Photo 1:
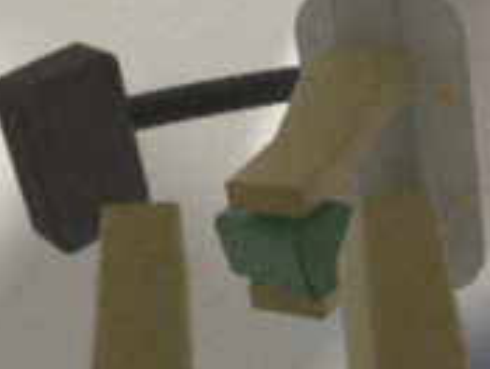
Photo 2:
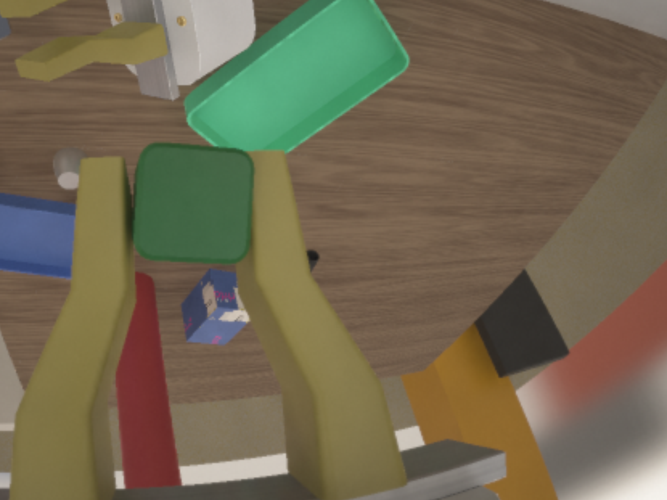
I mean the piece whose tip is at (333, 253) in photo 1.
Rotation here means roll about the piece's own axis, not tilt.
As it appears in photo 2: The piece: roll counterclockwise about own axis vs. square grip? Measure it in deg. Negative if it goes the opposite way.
-7
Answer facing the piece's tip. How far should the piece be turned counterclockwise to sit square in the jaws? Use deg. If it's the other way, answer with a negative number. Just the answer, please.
-7
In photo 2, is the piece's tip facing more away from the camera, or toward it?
away
